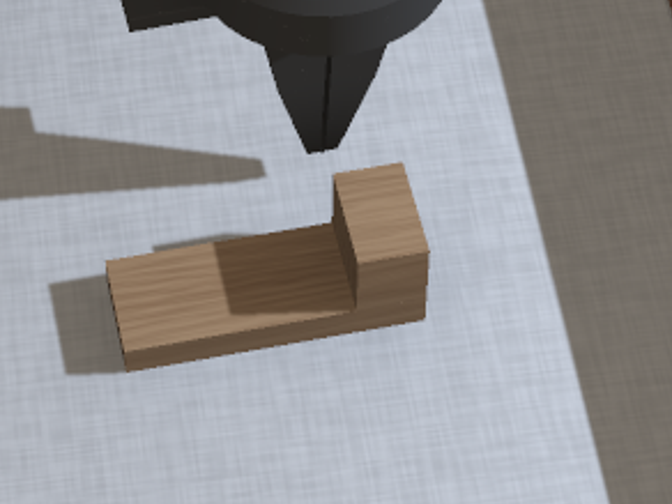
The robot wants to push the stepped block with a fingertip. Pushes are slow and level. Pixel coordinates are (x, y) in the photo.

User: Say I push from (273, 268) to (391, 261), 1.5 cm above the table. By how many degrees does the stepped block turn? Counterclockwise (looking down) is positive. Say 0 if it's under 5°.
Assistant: 0
